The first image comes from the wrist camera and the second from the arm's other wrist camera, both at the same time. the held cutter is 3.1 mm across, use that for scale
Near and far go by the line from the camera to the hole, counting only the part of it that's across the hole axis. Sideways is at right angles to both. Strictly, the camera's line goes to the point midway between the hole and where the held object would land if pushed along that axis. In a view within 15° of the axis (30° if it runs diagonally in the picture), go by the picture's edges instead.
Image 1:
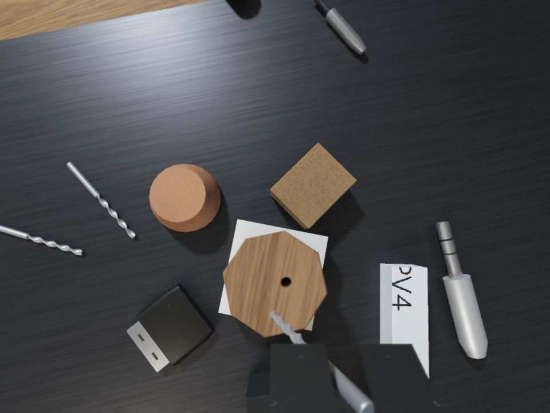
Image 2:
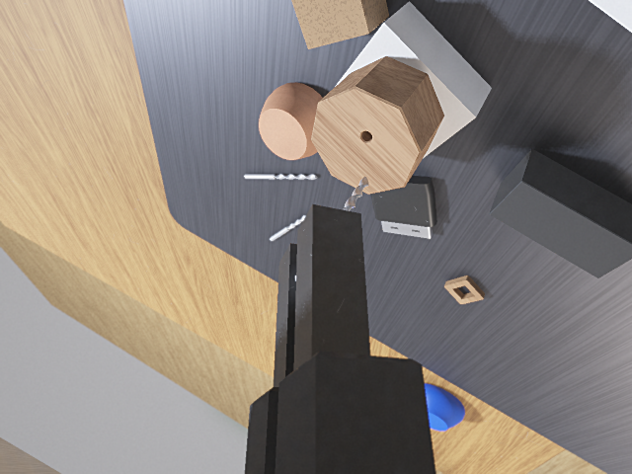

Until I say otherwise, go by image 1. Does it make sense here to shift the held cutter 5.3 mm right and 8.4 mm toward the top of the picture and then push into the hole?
Not yet. Swing the held cutter's rear end 16° left, pivoting on its leading end. Then make that move, and slide it straight in.
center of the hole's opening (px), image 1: (286, 282)
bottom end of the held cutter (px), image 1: (273, 313)
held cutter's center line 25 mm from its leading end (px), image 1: (300, 341)
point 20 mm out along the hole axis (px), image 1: (290, 293)
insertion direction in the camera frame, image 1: [-0.02, 0.09, 1.00]
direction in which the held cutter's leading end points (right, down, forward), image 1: [-0.29, 0.05, 0.96]
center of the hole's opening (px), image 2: (366, 137)
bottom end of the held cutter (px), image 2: (366, 180)
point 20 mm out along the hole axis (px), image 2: (339, 169)
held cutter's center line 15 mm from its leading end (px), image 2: (353, 200)
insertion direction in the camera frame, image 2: [0.49, -0.64, 0.59]
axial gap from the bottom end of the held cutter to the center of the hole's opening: 11.4 mm
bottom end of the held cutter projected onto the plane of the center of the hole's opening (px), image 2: (380, 162)
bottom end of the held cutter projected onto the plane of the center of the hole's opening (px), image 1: (272, 305)
